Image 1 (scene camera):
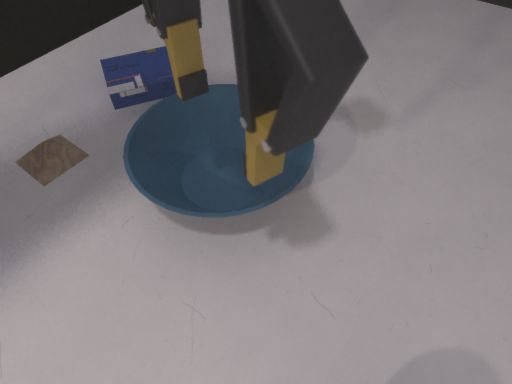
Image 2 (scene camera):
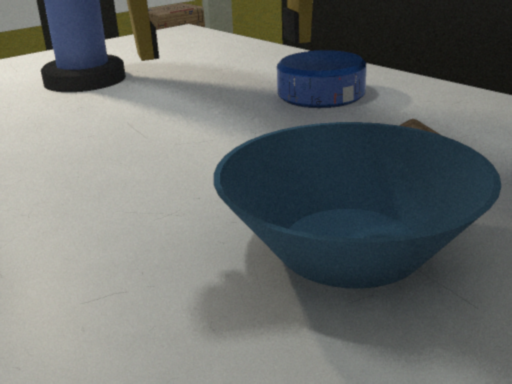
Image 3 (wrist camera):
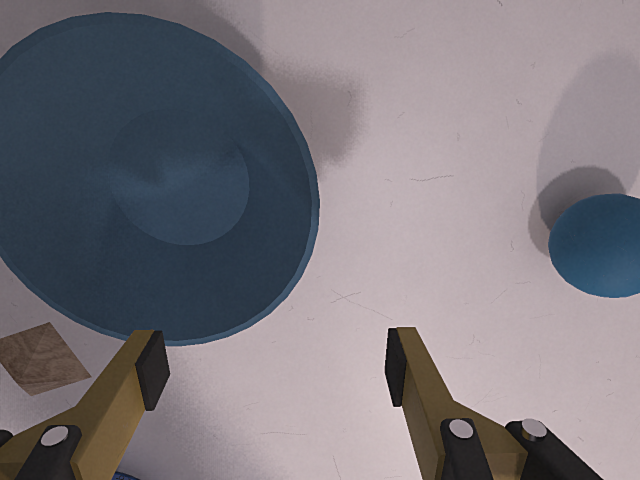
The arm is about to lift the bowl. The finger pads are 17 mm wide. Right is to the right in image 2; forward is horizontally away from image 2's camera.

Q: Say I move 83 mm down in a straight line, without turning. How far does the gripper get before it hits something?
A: All the way
